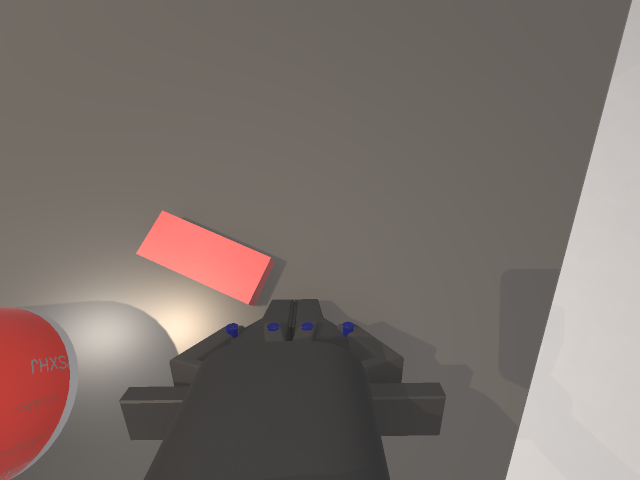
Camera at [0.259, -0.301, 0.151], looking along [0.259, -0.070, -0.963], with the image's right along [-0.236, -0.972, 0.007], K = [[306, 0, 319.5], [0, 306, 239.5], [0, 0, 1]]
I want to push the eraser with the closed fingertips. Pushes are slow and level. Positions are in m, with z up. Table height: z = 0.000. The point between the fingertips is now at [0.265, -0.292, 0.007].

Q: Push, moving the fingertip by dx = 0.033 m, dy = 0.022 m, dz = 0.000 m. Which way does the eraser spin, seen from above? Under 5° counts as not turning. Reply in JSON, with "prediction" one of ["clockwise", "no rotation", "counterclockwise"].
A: {"prediction": "counterclockwise"}

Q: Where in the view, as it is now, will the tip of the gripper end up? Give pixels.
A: [236, 260]
